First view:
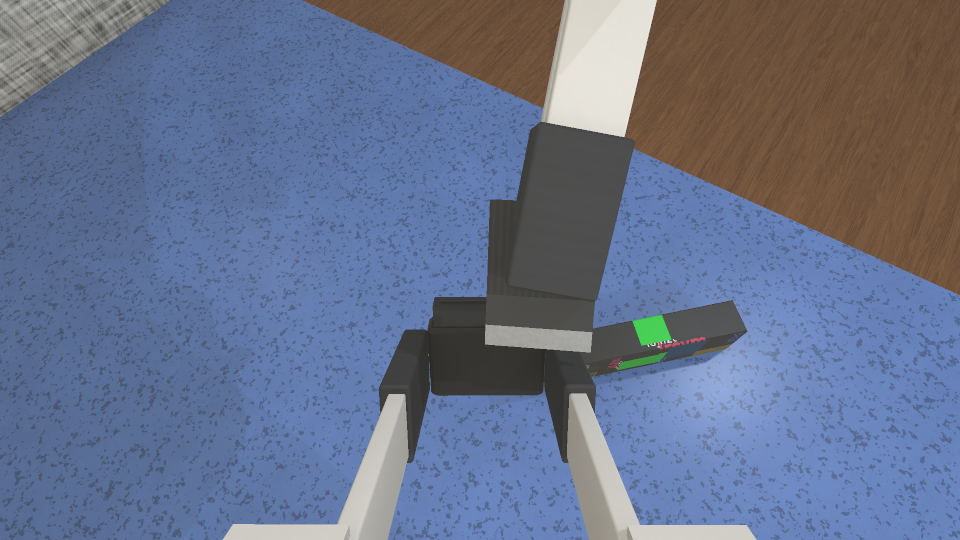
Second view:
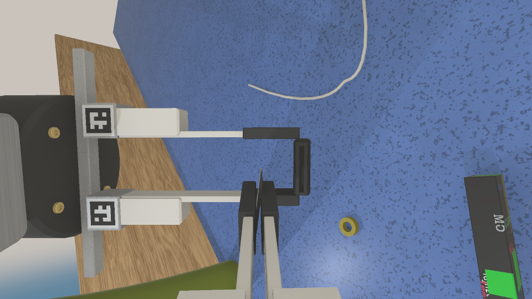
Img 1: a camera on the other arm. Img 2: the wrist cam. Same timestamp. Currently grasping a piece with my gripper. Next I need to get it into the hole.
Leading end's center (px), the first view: (537,347)
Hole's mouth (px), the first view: (486,301)
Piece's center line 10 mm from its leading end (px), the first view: (540,297)
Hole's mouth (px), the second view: (301,169)
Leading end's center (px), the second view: (258,188)
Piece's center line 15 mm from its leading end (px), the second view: (259,197)
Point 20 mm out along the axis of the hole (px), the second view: (300,176)
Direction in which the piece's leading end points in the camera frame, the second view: [-0.03, -0.11, 0.99]
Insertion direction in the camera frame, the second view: [0.16, -0.07, 0.98]
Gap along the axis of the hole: 0.4 mm
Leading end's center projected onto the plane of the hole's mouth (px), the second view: (259,188)
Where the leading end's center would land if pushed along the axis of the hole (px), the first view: (536,349)
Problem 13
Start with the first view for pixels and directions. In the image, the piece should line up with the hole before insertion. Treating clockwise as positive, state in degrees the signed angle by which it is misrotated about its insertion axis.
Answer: +7°
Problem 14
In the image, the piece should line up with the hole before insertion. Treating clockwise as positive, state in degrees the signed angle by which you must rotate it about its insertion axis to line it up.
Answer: -7°
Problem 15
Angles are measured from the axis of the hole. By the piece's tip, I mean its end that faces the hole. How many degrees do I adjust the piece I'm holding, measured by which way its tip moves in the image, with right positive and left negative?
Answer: 2°
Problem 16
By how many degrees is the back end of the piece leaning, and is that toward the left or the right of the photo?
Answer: 2°, toward the right.
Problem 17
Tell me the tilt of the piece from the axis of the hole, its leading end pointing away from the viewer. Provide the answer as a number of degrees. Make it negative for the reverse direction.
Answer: -11
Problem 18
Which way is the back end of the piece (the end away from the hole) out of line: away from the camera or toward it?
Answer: Away from the camera
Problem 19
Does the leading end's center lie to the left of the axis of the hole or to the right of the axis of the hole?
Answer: Right
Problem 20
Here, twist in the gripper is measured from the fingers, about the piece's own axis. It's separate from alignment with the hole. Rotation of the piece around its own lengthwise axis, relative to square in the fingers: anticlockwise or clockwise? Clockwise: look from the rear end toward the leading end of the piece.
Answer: Clockwise
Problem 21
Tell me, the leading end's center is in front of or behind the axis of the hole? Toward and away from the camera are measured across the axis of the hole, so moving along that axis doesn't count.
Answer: In front
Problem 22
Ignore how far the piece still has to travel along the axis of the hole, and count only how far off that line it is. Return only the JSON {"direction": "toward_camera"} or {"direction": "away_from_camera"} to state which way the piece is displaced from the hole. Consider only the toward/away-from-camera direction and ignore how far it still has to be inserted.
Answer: {"direction": "toward_camera"}
